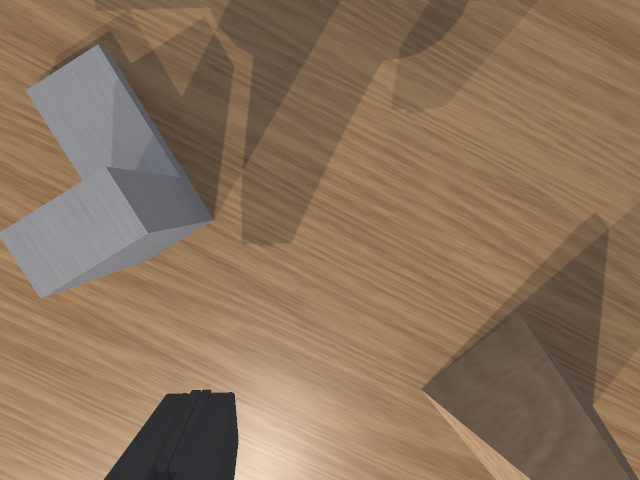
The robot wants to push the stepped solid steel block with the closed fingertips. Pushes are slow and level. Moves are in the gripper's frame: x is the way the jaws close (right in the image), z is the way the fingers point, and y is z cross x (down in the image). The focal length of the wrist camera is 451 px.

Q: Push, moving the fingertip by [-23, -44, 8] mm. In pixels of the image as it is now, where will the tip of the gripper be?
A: [105, 246]

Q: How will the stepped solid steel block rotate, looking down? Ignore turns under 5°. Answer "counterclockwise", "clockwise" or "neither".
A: neither

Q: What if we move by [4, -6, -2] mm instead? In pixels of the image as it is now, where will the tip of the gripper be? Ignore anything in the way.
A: [215, 398]
